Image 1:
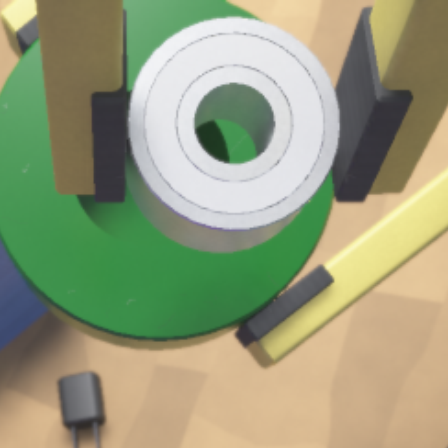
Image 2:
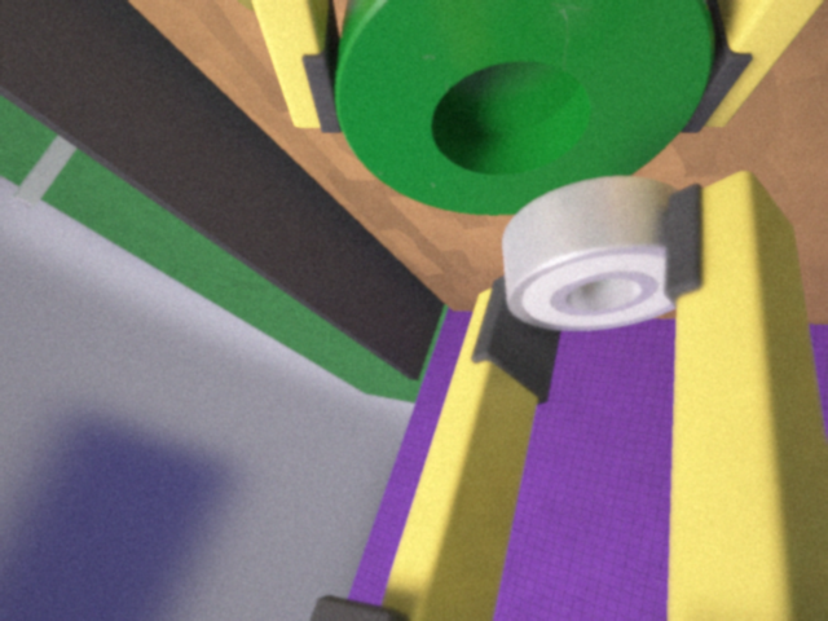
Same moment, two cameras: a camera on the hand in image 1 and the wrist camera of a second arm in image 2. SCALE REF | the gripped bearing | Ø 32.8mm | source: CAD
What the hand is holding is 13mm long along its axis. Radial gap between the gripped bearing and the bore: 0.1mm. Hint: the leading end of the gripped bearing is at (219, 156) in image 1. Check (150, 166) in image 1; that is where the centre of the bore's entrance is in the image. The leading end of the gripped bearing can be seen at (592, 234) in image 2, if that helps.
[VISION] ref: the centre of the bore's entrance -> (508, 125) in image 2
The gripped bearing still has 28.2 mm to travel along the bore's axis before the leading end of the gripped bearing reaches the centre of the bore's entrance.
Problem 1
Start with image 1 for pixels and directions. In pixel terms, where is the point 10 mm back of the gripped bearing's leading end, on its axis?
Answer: (231, 131)
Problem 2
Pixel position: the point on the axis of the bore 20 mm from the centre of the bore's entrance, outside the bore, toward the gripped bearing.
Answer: (155, 125)
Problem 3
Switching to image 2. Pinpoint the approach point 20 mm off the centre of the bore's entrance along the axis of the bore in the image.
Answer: (514, 205)
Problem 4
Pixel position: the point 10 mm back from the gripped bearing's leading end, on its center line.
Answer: (600, 281)
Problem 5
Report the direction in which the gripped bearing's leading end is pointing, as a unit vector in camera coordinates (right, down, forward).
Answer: [0.00, -0.91, 0.42]
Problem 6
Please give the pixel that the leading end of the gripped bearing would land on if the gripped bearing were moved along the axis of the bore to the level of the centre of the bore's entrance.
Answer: (576, 116)
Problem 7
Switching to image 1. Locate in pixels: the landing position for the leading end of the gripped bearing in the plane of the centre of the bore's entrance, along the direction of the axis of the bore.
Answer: (200, 209)
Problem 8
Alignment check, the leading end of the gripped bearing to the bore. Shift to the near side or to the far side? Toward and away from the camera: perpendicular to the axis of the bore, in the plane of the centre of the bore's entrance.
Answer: far side
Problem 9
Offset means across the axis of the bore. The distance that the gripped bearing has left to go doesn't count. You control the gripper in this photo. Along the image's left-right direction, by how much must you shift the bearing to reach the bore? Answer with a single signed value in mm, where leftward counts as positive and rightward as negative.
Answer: +12.2 mm
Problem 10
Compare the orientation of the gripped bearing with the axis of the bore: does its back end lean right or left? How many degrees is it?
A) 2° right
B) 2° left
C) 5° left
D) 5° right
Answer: A
